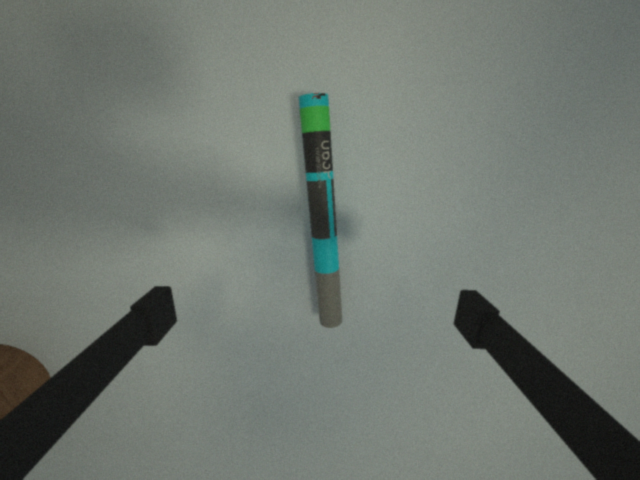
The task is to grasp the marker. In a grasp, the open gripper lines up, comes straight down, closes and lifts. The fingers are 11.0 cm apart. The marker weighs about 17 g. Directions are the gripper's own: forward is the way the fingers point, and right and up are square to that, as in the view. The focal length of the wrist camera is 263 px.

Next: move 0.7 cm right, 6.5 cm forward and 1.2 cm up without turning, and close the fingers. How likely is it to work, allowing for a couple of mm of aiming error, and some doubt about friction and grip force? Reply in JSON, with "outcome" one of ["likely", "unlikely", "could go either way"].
{"outcome": "could go either way"}

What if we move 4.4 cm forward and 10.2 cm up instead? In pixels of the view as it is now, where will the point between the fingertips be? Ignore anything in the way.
(320, 42)

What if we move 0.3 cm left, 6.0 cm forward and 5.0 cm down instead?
(312, 320)
